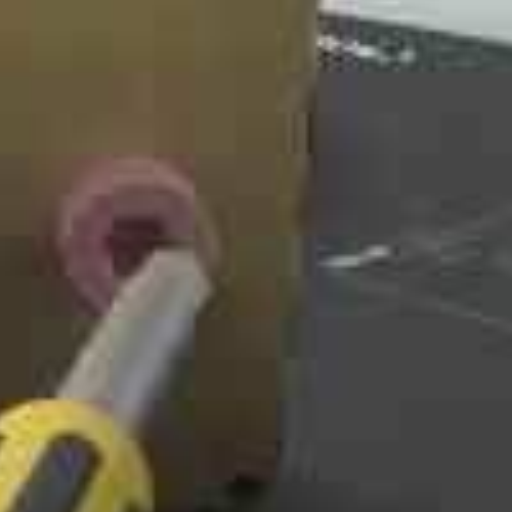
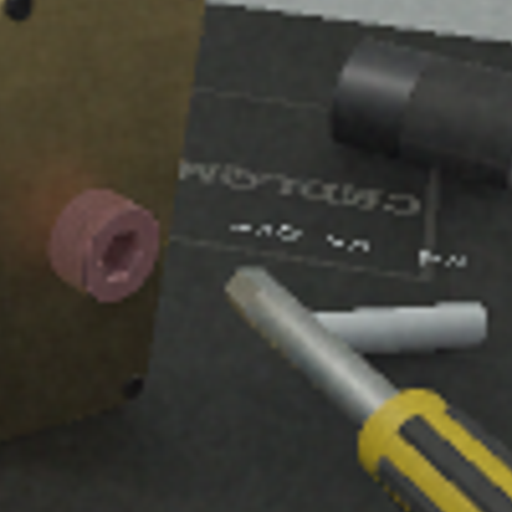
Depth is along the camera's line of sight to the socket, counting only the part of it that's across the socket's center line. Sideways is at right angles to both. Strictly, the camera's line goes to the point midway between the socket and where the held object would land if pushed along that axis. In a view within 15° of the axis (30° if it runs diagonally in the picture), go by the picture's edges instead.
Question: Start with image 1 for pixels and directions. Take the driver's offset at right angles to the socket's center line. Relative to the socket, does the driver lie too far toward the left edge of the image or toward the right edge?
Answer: It lies too far toward the right edge.

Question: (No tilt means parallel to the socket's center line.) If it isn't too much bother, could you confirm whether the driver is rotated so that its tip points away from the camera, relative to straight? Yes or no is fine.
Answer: Yes

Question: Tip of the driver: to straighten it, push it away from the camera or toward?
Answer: Toward

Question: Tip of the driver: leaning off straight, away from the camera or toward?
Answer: Away

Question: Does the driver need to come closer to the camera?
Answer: No.

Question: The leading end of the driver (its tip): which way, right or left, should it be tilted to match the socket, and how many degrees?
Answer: Left, 15°

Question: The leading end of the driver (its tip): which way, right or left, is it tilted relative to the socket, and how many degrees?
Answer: Right, 15°
